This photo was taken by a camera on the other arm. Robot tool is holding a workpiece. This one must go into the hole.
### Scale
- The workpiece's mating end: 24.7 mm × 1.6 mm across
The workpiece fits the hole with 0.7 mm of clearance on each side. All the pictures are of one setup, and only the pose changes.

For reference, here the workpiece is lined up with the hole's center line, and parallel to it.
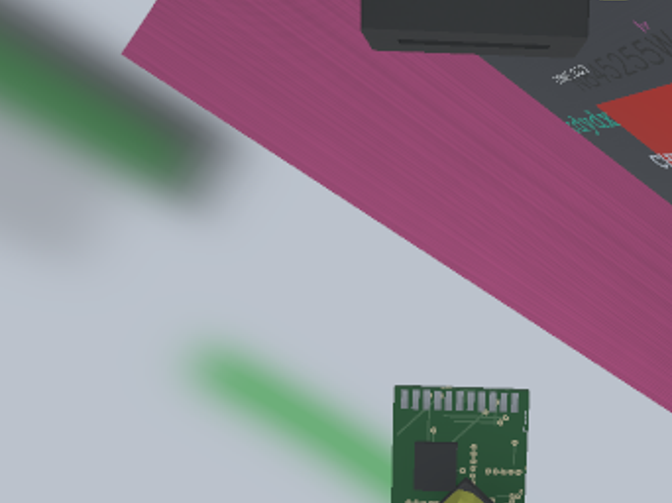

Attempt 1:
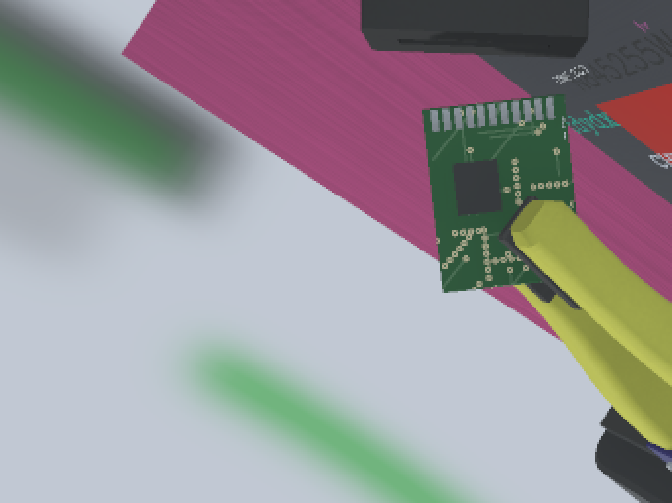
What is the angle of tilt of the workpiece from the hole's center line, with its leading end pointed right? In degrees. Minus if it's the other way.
-8

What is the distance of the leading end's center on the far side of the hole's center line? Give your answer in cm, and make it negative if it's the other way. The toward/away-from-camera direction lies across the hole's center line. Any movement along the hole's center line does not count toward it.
-0.01

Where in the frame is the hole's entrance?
x=473, y=44

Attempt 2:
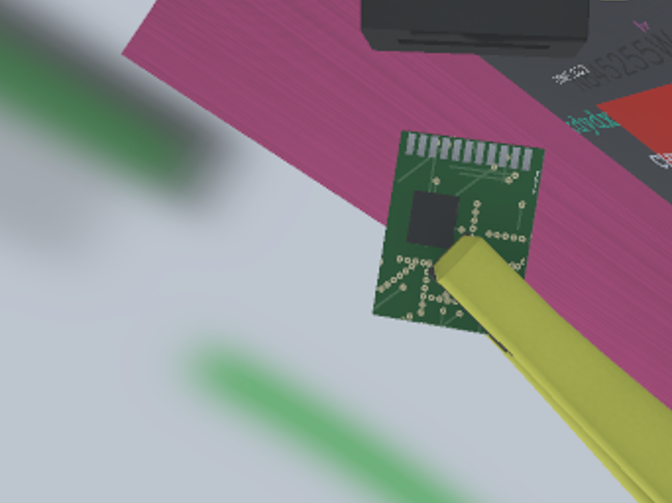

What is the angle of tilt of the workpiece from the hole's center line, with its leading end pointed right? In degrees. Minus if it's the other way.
7

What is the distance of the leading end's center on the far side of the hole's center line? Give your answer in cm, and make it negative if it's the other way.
-0.36

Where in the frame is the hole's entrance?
x=473, y=44

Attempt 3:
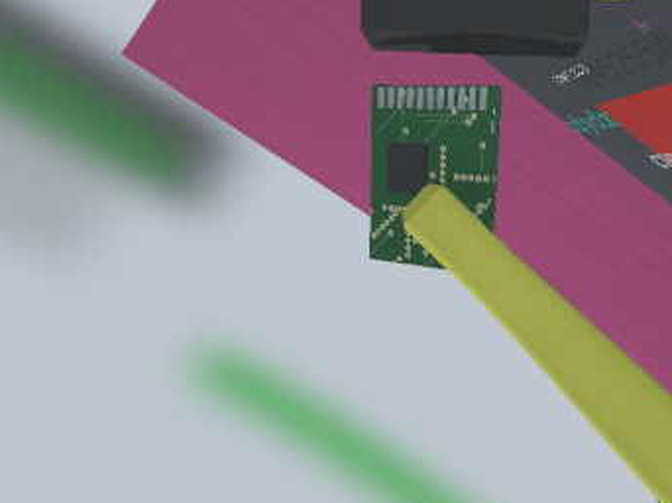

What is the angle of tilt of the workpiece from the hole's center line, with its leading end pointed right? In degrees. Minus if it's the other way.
0

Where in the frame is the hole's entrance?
x=473, y=44

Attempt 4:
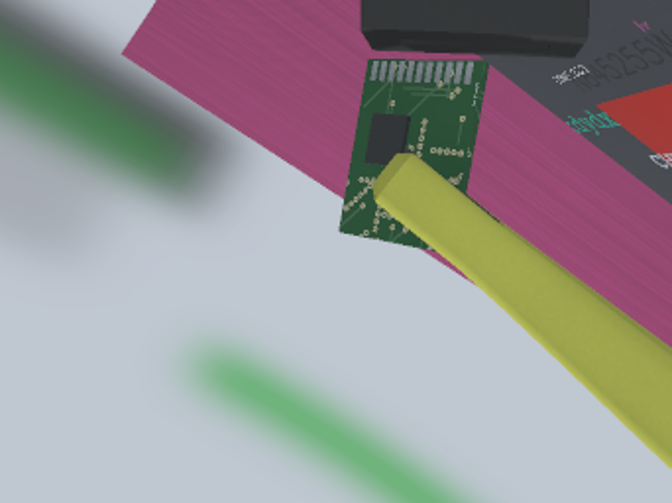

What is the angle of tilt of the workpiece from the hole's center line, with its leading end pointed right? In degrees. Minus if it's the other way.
8

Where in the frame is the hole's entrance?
x=473, y=44

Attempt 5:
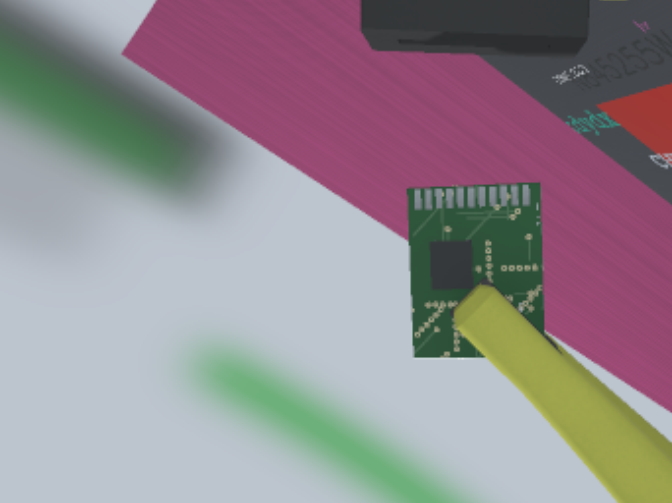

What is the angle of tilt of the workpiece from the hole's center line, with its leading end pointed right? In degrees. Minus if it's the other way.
-4

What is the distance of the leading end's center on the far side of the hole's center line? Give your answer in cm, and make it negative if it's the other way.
0.45

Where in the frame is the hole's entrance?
x=473, y=44

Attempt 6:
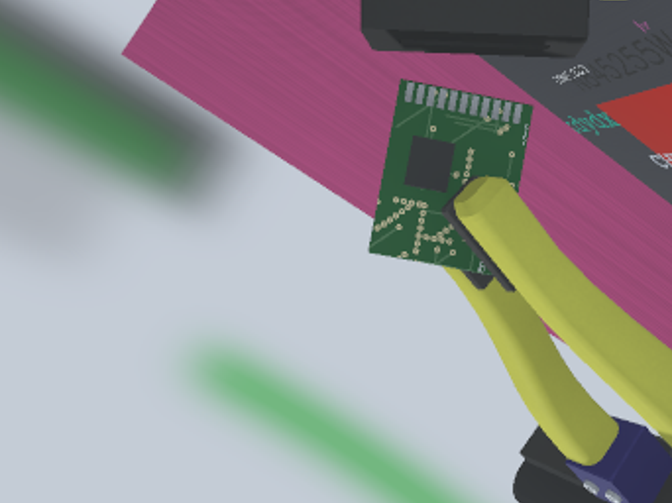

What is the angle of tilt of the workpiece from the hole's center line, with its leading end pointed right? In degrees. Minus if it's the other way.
8

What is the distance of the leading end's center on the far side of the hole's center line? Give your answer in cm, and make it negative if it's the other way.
0.58

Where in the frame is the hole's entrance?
x=473, y=44

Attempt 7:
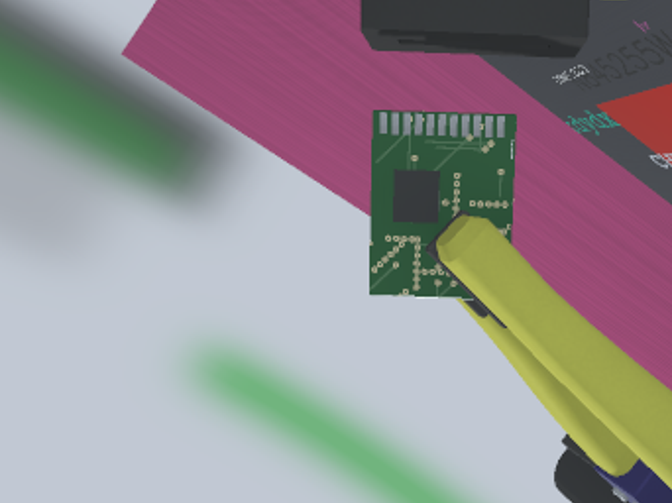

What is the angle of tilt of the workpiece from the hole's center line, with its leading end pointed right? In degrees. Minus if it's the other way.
0

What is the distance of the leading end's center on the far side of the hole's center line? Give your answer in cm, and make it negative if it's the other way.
-0.18

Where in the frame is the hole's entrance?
x=473, y=44
